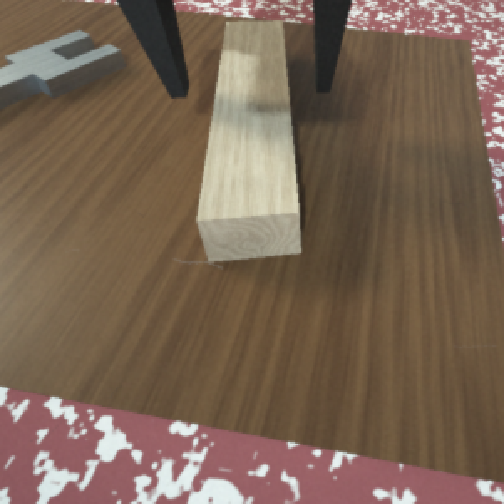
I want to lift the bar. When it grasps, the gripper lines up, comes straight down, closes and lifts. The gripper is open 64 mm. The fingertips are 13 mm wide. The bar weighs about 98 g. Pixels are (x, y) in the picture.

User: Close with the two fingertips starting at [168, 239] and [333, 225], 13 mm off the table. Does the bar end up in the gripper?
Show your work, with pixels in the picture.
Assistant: Way in: clear.
The fingers overlap it by 13 mm from their tips.
Width at the pads: 36 mm
Once gripped, the pads press on it head-on.
Weight: about 98 g
Center of mass: [255, 110], 83 mm horizontally from the middle of where it's gripped
The pads can hold that.
Answer: Yes.
